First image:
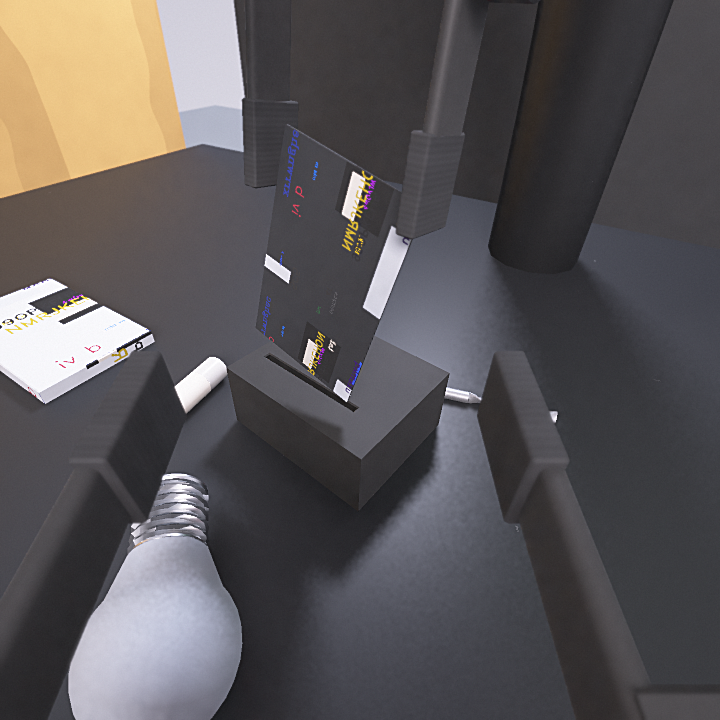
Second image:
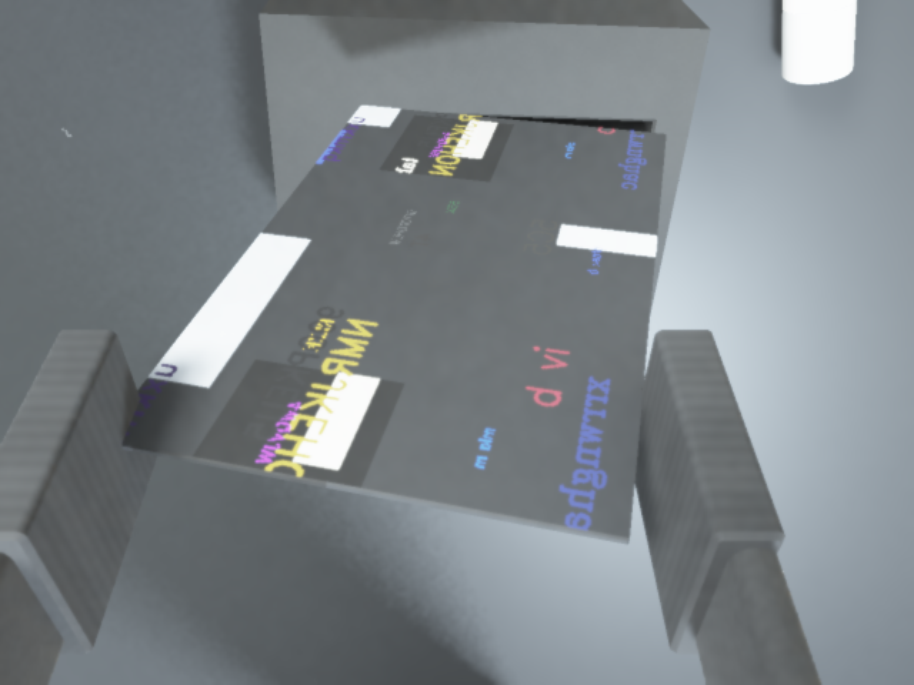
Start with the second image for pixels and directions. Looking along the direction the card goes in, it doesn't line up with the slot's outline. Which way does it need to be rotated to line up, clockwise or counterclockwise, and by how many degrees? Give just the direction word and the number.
clockwise 2

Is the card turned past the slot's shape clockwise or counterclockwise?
counterclockwise

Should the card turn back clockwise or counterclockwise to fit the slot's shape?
clockwise

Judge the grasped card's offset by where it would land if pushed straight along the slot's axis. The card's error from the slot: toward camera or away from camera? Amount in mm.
Toward camera, 6 mm.

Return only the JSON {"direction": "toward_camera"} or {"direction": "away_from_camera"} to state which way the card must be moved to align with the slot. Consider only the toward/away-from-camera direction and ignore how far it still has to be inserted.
{"direction": "away_from_camera"}

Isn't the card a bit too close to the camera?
Yes

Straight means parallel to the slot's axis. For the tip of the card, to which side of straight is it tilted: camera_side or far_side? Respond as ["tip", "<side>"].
["tip", "camera_side"]

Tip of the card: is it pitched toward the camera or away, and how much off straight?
Toward, 2°

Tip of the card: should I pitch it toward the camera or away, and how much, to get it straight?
Away, 2°

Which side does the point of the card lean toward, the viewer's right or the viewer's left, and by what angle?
The viewer's right, 14°

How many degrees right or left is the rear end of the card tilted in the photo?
14° left.
